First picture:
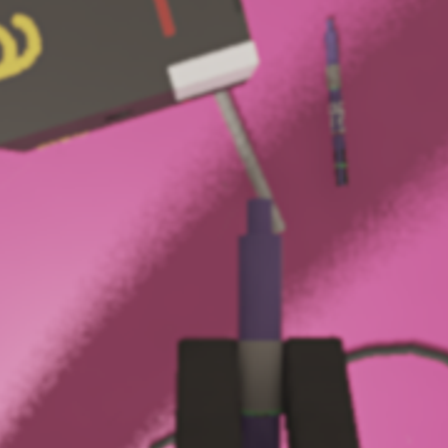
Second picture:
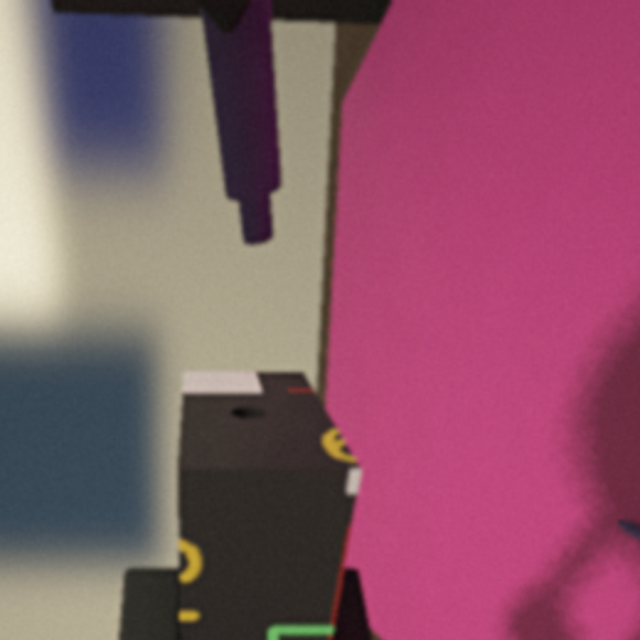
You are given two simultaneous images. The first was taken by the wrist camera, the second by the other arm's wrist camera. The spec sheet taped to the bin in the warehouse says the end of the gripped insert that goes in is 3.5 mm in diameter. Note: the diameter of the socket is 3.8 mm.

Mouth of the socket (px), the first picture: (119, 115)
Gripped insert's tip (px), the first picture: (259, 200)
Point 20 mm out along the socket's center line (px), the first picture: (169, 269)
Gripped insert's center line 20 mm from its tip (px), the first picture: (260, 349)
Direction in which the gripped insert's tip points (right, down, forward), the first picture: [-0.01, -1.00, -0.10]
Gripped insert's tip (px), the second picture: (258, 238)
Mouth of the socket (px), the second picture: (248, 412)
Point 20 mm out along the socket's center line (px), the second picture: (260, 177)
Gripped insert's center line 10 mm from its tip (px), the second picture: (247, 126)
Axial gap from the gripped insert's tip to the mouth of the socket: 15 mm
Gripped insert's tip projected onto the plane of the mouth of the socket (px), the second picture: (251, 377)
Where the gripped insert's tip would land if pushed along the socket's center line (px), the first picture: (228, 82)
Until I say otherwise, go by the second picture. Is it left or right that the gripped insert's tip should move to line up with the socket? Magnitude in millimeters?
0 mm
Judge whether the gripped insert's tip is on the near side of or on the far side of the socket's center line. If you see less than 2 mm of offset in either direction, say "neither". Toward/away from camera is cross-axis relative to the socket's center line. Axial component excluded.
Far side
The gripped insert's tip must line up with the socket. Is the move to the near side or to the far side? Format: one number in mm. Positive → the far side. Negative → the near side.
-14
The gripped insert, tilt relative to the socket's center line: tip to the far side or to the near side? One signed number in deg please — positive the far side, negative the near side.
+17
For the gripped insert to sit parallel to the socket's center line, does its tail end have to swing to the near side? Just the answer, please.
No
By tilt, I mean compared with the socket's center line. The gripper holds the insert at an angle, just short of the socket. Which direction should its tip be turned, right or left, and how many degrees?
Left, 9 degrees
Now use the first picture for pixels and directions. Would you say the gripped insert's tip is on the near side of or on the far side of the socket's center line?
Far side
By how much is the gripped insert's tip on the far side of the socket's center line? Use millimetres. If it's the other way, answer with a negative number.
+2
